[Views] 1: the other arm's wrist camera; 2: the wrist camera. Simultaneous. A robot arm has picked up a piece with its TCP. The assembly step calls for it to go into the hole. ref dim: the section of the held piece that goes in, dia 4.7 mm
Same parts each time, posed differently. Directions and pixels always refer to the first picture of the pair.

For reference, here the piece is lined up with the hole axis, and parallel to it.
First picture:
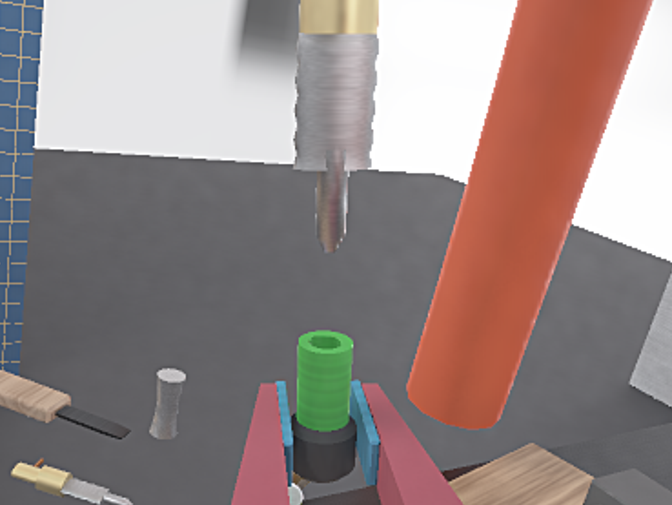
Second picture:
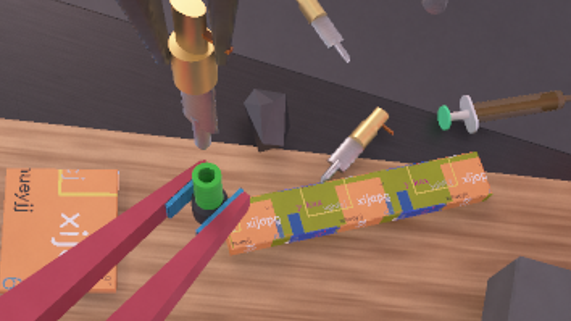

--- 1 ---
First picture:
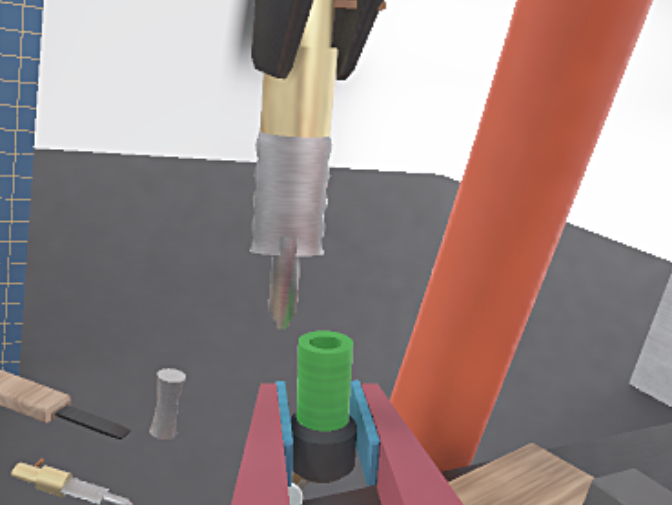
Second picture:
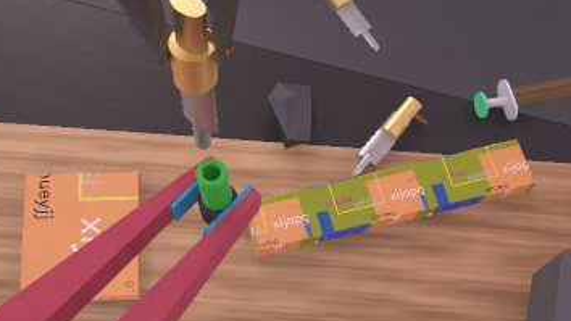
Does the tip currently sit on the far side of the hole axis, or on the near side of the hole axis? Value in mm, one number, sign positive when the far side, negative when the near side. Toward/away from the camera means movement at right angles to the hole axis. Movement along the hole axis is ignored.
+3.6
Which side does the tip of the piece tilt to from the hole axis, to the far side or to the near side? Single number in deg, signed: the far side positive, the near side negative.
-3
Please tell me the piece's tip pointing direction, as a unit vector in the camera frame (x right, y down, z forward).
[-0.05, 0.95, 0.30]

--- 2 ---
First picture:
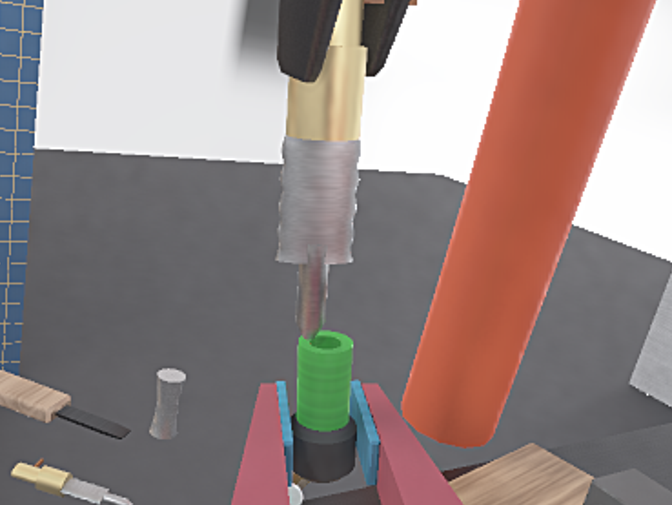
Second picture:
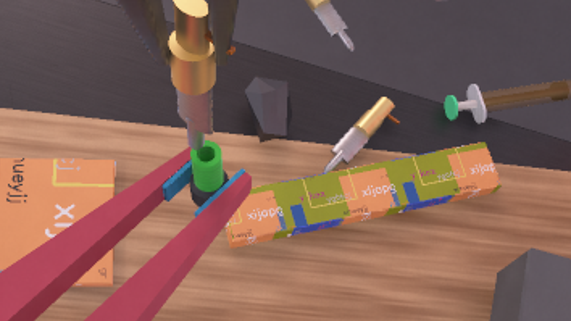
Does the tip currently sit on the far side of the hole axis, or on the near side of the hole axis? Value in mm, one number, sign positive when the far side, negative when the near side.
-1.2
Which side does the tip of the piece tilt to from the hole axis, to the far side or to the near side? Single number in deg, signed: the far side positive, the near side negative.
-2
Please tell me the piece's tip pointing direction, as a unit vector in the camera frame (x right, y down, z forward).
[-0.04, 0.95, 0.32]
